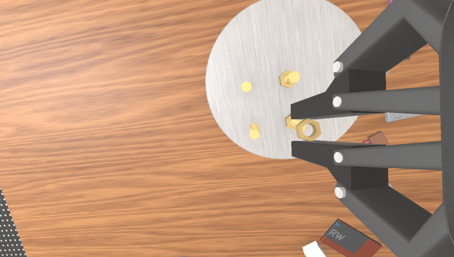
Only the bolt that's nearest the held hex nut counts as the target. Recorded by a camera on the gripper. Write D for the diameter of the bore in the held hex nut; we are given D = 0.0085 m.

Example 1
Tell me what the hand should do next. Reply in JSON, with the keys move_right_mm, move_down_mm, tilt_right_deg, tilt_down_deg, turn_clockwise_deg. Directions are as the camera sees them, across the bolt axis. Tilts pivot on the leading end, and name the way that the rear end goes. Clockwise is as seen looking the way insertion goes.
{"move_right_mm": 1.4, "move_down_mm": 1.6, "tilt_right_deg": 0, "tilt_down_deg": 12, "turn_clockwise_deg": 0}

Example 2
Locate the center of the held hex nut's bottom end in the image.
(306, 130)

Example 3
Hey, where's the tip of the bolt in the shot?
(301, 127)

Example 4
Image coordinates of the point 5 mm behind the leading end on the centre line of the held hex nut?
(308, 130)

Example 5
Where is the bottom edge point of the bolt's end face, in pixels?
(300, 132)

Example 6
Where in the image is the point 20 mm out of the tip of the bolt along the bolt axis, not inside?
(309, 133)

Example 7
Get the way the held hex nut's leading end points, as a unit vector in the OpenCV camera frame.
[0.11, 0.01, 0.99]

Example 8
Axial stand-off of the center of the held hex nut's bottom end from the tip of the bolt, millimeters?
18.3 mm

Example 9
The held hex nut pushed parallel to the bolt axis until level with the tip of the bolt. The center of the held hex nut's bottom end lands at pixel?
(299, 125)
